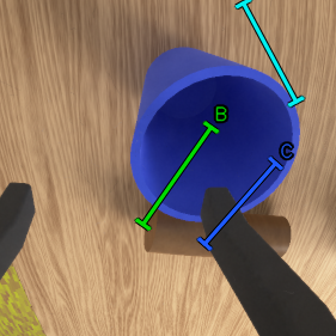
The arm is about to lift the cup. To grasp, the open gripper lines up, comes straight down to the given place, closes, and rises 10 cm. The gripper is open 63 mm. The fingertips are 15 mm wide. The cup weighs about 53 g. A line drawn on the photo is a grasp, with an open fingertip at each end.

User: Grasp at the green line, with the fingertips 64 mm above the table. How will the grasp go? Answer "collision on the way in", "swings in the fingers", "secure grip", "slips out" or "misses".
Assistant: secure grip
